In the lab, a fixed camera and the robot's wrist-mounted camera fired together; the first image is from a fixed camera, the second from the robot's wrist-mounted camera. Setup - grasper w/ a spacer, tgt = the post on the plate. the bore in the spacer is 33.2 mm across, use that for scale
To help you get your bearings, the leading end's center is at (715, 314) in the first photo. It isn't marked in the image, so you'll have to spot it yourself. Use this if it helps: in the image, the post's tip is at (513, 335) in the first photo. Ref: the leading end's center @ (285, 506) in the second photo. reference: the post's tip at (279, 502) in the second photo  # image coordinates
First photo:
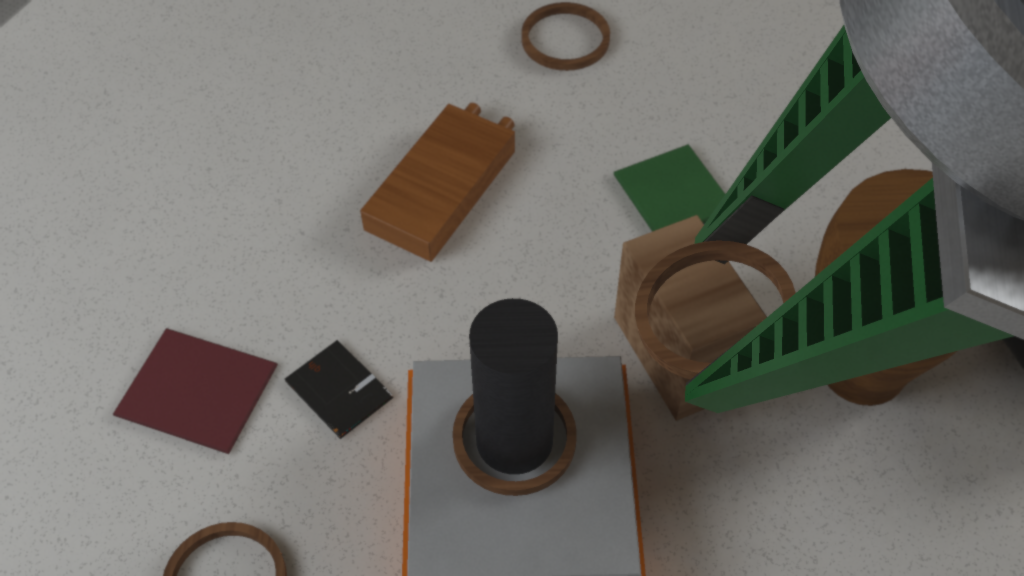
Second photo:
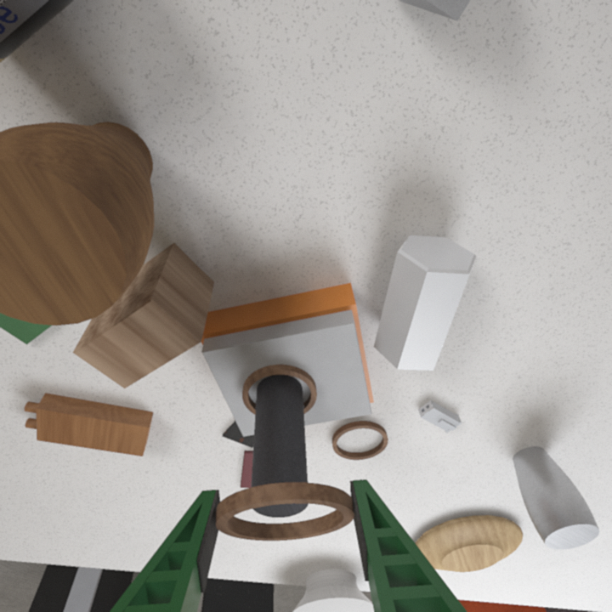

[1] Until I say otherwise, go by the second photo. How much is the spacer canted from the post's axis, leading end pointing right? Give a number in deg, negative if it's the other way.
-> -2
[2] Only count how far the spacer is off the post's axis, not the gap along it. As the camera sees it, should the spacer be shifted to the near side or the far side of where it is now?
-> the far side
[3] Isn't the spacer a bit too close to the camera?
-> Yes
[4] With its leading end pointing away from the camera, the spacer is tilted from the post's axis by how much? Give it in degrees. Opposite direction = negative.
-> -12
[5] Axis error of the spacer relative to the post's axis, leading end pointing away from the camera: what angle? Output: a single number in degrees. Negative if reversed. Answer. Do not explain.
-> -12
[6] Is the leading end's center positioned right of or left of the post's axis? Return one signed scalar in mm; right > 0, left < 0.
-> +1.9
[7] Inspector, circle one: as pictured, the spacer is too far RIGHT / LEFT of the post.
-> Right
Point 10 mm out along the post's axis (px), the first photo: (513, 315)
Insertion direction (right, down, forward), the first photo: [0.01, 0.58, 0.82]
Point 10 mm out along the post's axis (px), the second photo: (279, 527)
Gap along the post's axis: 29.7 mm
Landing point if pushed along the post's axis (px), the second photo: (284, 423)
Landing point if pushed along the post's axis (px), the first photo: (700, 375)
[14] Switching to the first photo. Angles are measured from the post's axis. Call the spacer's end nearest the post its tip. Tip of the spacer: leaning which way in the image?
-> Right
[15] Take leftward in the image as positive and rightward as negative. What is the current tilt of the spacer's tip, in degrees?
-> -12°
